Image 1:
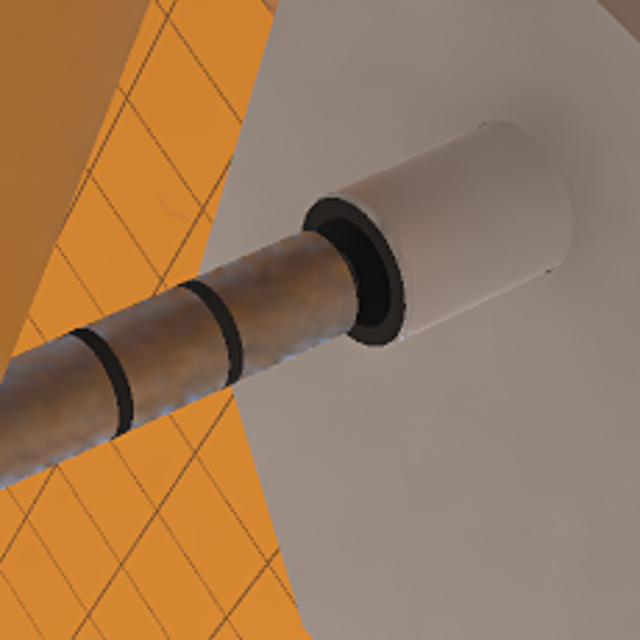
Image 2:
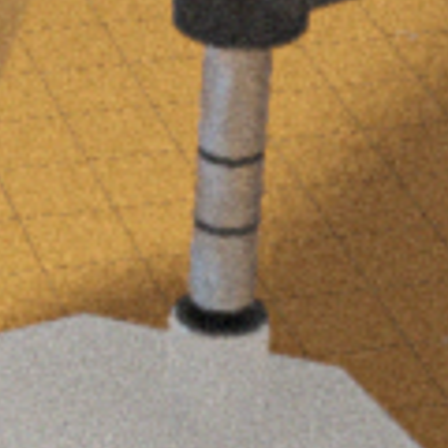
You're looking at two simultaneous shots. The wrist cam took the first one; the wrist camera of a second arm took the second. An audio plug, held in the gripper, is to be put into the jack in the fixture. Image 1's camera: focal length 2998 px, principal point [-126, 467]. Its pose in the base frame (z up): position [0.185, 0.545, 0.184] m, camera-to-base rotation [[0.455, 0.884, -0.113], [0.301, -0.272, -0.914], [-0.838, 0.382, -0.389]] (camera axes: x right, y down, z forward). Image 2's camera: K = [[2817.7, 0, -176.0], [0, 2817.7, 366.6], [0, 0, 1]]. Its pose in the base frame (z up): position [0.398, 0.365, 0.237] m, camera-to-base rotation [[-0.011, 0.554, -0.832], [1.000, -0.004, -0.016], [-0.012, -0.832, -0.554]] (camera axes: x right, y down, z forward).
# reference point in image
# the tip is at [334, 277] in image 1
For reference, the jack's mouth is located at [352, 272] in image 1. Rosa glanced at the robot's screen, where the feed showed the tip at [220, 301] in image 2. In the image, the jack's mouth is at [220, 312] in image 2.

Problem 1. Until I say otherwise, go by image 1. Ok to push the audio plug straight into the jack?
Yes. It's lined up and straight, so guide it straight in.
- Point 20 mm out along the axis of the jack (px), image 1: [69, 402]
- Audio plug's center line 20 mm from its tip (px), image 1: [47, 405]
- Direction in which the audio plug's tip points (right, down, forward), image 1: [0.84, -0.37, 0.38]
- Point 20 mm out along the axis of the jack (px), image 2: [234, 131]
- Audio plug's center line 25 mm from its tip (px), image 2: [236, 69]
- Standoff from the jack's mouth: 1.2 mm
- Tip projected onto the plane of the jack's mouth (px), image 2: [220, 311]
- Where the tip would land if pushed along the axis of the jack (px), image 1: [351, 269]
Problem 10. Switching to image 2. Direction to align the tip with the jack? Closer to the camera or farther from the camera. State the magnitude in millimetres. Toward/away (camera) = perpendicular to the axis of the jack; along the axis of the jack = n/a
Closer, 0.2 mm
